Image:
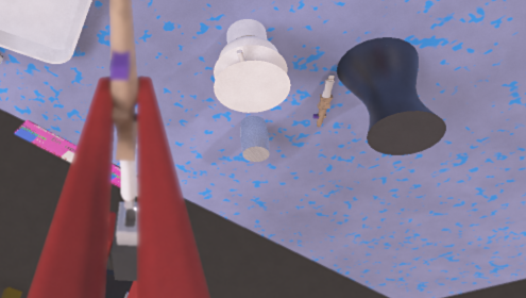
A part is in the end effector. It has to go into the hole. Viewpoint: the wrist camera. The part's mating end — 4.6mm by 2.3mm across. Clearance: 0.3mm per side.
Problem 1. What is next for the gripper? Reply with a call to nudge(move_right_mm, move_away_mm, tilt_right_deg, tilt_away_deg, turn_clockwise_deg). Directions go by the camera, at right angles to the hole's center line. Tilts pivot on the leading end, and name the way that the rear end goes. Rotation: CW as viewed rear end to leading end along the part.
nudge(-0.1, 0.1, 0, 0, 0)
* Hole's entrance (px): (130, 217)
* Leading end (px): (130, 200)
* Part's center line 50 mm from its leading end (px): (123, 53)
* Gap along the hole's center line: 8.4 mm
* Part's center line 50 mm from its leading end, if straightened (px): (123, 54)
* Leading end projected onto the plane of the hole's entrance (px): (130, 217)
